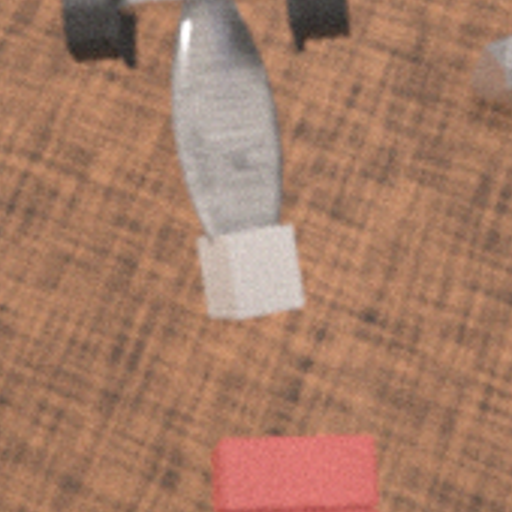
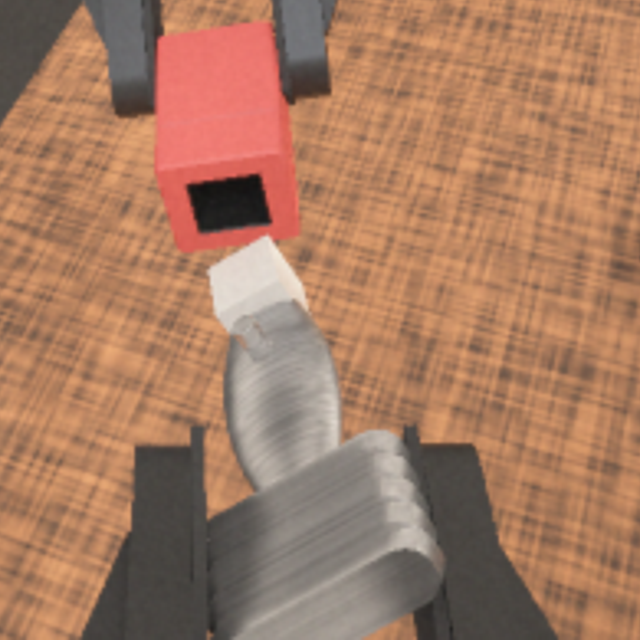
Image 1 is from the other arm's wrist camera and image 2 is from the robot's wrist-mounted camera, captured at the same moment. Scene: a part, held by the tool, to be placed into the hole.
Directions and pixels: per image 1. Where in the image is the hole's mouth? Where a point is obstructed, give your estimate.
(288, 442)
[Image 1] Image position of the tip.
(256, 312)
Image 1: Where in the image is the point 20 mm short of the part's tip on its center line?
(226, 122)
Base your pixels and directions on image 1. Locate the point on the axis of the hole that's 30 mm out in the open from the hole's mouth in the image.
(271, 161)
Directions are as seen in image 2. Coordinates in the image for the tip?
(254, 274)
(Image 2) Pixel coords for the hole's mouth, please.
(229, 204)
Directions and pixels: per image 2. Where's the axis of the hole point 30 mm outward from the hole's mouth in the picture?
(239, 432)
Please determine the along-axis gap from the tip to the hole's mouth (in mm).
13 mm
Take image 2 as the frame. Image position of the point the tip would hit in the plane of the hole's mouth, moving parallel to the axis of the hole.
(249, 186)
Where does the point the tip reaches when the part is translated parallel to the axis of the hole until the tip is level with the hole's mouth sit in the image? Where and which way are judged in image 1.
(263, 441)
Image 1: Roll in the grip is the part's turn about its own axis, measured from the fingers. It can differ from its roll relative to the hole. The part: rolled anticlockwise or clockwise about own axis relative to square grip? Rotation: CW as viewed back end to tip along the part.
Anticlockwise
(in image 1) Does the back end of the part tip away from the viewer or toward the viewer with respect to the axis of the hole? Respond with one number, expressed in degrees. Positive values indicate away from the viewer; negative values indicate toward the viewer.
-15
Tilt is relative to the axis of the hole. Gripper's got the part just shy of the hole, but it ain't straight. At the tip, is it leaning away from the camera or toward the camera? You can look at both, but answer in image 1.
Away
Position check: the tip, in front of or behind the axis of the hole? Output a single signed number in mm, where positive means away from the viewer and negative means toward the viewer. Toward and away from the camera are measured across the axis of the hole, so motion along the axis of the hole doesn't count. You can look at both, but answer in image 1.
-3
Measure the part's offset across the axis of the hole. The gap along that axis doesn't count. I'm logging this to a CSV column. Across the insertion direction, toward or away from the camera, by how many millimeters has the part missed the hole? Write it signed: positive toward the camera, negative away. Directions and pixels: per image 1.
3
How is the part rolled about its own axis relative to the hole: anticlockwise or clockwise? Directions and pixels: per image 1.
Anticlockwise
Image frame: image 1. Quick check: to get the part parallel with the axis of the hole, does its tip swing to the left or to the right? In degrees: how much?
Left, 6°
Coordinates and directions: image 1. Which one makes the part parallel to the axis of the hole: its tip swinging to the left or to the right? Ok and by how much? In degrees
Left, 6°
